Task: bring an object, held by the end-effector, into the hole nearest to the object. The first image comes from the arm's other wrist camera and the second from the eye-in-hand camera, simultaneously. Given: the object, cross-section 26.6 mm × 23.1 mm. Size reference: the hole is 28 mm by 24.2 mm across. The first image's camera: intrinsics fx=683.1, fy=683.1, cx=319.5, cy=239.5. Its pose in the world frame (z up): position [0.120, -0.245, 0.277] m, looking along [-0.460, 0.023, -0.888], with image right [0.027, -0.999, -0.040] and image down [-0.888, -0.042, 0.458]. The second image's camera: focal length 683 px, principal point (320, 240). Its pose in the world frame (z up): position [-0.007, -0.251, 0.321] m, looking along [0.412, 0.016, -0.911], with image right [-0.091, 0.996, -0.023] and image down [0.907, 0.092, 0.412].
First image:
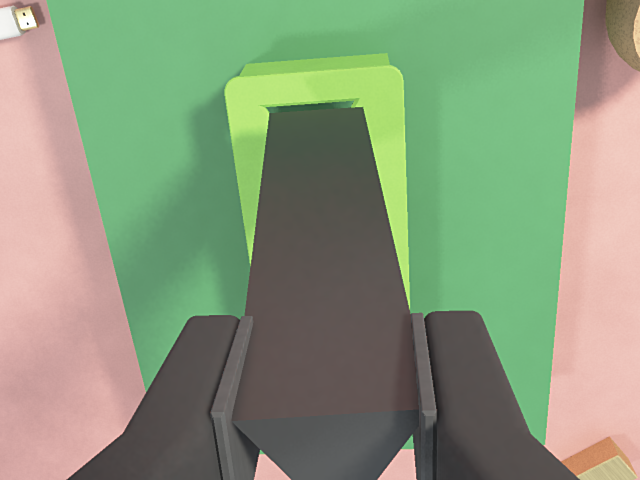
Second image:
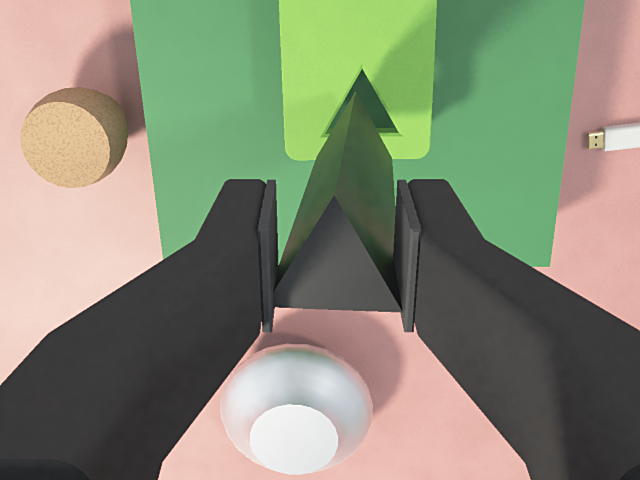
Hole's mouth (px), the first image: (311, 129)
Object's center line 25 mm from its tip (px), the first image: (319, 171)
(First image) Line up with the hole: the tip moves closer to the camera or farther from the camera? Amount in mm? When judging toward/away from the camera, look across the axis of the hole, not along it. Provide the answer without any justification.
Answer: 4.3 mm farther
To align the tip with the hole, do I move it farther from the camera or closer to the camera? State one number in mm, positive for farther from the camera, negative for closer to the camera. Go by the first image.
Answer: +4.3
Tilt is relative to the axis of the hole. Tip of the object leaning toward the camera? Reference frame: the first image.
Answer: Yes
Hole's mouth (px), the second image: (362, 113)
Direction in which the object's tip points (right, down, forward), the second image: [0.08, -0.36, 0.93]
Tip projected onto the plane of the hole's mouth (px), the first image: (320, 117)
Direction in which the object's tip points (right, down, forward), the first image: [-0.02, -0.50, 0.86]
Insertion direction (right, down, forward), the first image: [0.04, -0.46, 0.89]
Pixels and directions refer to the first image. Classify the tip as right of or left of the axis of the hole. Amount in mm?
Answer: 2.2 mm right
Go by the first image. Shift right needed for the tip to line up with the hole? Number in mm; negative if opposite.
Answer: -2.2
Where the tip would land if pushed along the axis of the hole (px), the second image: (353, 123)
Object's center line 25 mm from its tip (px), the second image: (352, 152)
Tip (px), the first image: (317, 135)
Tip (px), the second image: (354, 135)
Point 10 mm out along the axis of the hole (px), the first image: (309, 140)
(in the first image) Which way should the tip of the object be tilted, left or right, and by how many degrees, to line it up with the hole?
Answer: Right, 4 degrees
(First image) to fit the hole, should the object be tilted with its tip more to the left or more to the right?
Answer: right
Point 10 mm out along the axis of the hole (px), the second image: (363, 119)
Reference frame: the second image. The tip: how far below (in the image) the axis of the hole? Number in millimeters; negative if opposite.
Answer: +3.8
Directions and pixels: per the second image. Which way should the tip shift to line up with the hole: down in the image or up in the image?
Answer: Up
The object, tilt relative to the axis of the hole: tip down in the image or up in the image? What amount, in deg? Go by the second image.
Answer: 3 degrees down
